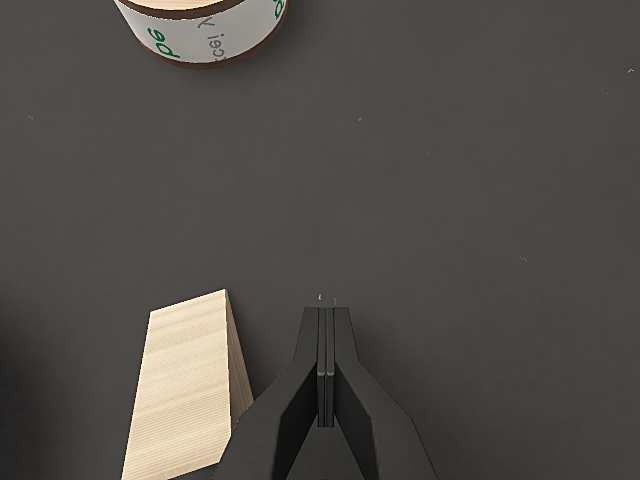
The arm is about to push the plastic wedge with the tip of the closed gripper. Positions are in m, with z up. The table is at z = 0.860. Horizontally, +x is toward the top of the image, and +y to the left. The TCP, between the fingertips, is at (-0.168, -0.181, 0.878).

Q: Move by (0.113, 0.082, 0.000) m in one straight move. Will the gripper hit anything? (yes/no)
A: no

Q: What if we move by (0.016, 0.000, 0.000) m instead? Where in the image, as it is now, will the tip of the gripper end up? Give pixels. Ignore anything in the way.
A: (325, 288)
